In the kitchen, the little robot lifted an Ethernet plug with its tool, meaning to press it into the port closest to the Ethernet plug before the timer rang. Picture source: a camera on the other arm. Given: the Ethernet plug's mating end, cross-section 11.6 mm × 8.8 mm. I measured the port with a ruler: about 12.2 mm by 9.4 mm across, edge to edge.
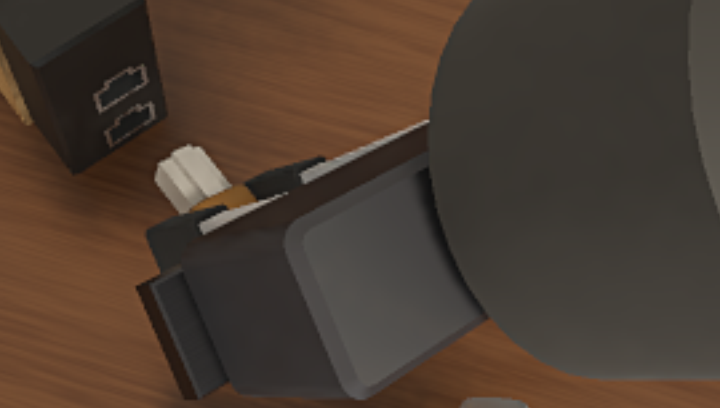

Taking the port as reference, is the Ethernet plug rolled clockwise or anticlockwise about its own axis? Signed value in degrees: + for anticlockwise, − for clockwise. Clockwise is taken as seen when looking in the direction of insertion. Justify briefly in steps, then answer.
Across its tip, its midline runs from (156, 171) to (196, 153)
Matched to the port, that would run from (155, 175) to (196, 149)
So it's rolled about 20° clockwise
Answer: -20

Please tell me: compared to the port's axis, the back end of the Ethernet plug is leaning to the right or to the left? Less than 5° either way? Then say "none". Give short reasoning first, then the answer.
Tip at (176, 162)
10 mm back along its center line: (200, 192)
If it were straight, that would be at (200, 193)
The difference has a component of 0.0 px to the right
At about 4.3 px/mm, that's 0.0 / 4.3 = 0.0 mm
Its back end leans asin(0.0 / 10) = 0° that way
Answer: none

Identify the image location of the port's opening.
(121, 88)

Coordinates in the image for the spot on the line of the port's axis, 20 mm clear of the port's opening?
(168, 148)

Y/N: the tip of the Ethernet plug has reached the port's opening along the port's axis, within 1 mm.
no

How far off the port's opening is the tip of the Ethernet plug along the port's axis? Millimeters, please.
23.5 mm

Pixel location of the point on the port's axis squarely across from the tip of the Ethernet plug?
(176, 158)

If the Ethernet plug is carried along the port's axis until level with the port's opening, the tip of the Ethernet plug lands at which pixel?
(121, 92)
